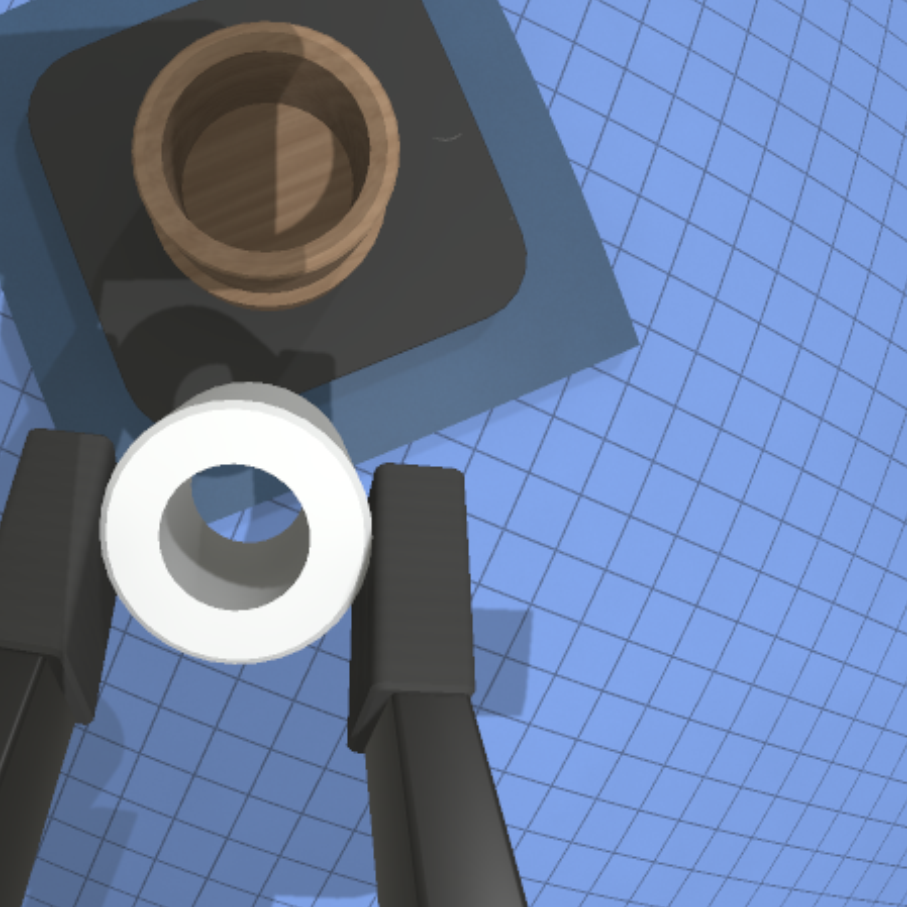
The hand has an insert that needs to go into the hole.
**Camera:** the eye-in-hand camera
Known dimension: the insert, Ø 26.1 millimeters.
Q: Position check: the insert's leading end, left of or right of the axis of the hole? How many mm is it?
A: 2 mm left

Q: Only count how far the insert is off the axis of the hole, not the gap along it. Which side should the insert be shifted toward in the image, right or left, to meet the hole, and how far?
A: Right, 2 mm

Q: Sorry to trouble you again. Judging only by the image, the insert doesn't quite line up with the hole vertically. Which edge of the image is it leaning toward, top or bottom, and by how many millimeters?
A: Bottom, 43 mm

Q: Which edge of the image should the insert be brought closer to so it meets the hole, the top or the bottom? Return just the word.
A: top

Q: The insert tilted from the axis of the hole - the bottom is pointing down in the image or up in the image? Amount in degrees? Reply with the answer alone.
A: 1 degree up

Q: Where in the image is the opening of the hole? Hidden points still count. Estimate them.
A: (265, 145)

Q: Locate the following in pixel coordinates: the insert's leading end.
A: (248, 486)

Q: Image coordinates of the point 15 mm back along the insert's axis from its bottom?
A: (241, 512)

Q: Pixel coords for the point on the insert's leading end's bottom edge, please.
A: (249, 586)

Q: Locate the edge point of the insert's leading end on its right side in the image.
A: (353, 486)

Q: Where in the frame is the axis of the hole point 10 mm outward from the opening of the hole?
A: (264, 125)

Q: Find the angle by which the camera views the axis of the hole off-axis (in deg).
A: 13

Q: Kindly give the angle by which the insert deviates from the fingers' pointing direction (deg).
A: 45

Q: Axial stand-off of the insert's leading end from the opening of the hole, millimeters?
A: Hard to tell from nearly end-on: roughly 0 to 6 mm. A look from the side would help.

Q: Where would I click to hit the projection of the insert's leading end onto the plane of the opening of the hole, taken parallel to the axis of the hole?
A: (248, 486)

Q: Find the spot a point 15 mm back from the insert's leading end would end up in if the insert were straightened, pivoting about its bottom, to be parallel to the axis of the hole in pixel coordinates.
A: (243, 509)

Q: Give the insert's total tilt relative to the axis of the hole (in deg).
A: 2
